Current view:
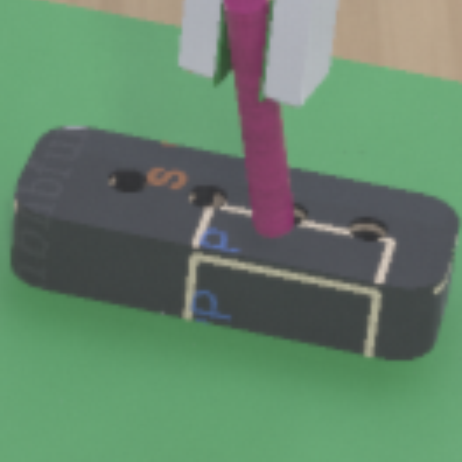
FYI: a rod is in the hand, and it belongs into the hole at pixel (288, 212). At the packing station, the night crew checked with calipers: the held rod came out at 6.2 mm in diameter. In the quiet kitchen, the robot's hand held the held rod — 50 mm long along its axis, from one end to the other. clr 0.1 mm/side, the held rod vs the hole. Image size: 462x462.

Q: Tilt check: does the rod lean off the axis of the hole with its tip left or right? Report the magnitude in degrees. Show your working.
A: Tip at (273, 221)
30 mm back along its center line: (257, 90)
If it were straight, that would be at (293, 56)
The difference has a component of 31.6 px left
At about 6.9 px/mm, that's 31.6 / 6.9 = 4.6 mm
Its tail end leans asin(4.6 / 30) = 9° that way, so its tip points right
Answer: 9° right
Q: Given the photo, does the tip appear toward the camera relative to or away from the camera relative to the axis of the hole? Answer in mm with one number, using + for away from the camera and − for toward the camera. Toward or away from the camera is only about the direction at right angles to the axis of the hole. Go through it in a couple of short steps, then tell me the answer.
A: Tip at (273, 221), hole at (288, 212)
Gap along the axis ≈ 11.7 mm
Pushed straight in, it lands at (266, 282)
Its miss has a component of 71.6 px toward the camera
Scale that way ≈ 3.84 px/mm
Offset = 71.6 / 3.84 = 18.6 mm
Answer: -18.6
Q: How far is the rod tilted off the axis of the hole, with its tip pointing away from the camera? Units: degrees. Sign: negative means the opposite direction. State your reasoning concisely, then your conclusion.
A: If it were straight, the rod would be seen about 54° from end-on
It's seen about 39° from end-on
Its tail end leans 54 - 39 = 15° toward the camera, so its tip points away from the camera
Answer: 15
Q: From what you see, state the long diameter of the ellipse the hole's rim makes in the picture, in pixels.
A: 41
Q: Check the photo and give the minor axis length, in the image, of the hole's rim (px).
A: 24
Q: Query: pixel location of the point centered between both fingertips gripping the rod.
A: (252, 77)
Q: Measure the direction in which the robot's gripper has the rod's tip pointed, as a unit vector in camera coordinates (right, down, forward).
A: [0.05, 0.65, 0.76]
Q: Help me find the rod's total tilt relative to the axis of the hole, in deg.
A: 18
